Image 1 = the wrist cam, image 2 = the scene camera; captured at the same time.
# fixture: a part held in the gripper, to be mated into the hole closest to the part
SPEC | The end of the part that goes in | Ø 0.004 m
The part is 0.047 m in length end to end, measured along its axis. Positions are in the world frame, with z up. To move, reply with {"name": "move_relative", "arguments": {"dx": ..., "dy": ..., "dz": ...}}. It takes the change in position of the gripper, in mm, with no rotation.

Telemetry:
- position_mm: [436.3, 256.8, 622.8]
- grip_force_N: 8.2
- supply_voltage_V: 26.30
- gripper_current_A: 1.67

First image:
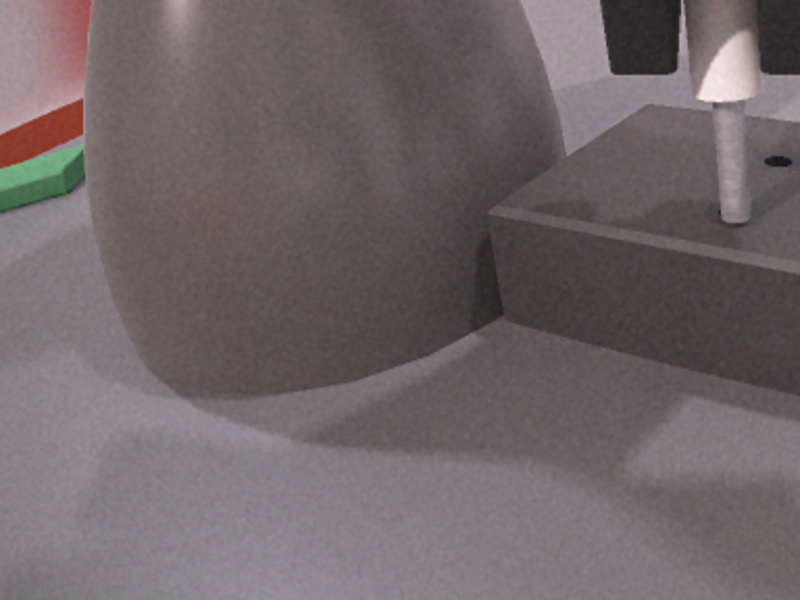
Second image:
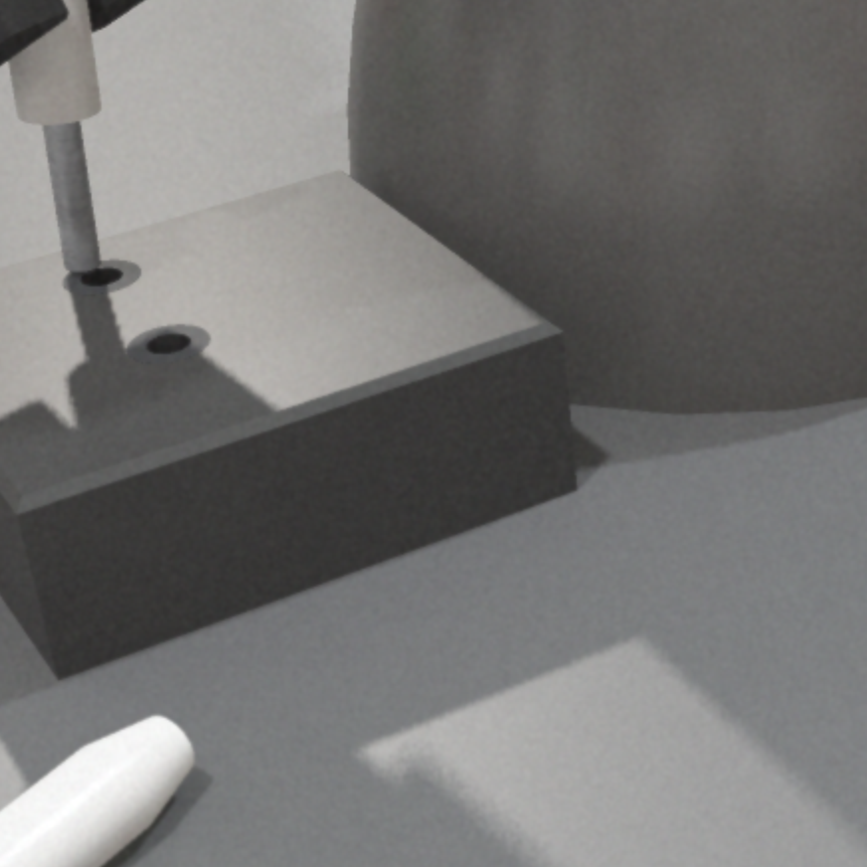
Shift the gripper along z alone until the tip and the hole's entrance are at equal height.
{"name": "move_relative", "arguments": {"dx": 0.0, "dy": 0.0, "dz": -0.3}}
